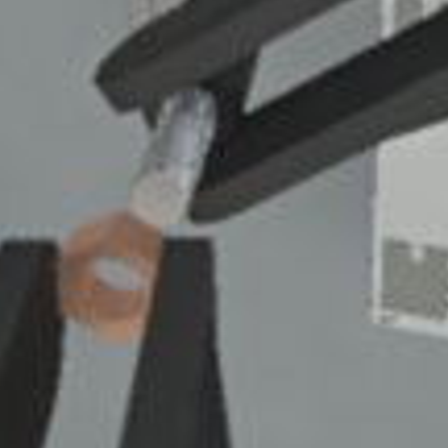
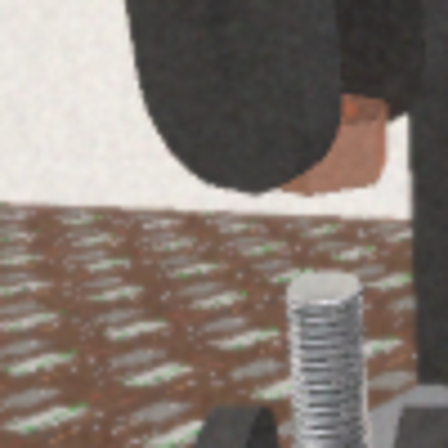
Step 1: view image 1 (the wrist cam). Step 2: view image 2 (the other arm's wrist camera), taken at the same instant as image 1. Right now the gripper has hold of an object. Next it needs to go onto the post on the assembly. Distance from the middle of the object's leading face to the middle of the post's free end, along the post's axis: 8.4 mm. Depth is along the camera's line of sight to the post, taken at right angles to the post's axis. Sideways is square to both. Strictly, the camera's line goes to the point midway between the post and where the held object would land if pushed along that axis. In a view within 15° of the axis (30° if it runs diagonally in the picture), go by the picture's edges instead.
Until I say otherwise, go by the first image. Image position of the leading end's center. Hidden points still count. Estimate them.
[125, 258]
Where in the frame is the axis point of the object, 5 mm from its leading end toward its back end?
[111, 290]
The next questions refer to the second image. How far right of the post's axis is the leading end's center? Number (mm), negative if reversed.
+0.2
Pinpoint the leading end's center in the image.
[320, 174]
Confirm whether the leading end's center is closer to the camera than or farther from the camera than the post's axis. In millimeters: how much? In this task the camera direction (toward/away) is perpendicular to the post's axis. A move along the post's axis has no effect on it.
Farther, 1.9 mm
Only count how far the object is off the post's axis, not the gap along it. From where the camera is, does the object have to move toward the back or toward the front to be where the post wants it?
front
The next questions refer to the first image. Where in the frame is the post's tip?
[158, 201]
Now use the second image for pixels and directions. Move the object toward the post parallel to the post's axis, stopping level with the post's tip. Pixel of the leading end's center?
[325, 275]
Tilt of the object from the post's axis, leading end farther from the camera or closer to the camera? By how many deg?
Closer, 2°
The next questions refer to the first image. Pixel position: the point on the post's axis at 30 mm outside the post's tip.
[86, 400]
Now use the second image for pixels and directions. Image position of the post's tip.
[324, 285]
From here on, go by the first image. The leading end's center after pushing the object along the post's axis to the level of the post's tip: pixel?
[142, 211]
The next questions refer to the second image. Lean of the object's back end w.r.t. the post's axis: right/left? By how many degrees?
Right, 1°
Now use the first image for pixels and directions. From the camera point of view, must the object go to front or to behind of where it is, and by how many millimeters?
To front, 1.6 mm
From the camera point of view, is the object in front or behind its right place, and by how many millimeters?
Behind, 1.6 mm
